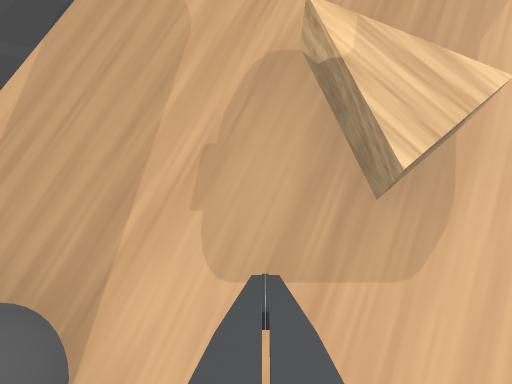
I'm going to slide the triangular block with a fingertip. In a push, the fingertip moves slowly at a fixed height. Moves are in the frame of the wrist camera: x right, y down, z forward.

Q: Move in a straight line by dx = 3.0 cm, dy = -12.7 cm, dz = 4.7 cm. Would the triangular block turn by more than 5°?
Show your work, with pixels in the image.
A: The push goes from [265, 282] to [323, 1].
In the image, it goes mostly up.
The center of mass is at [390, 97]. Projected to the push's height, it's at [384, 108].
The push's line passes left of the center of mass.
Pushing up, left of the center of mass, turns it clockwise.
Answer: Yes.
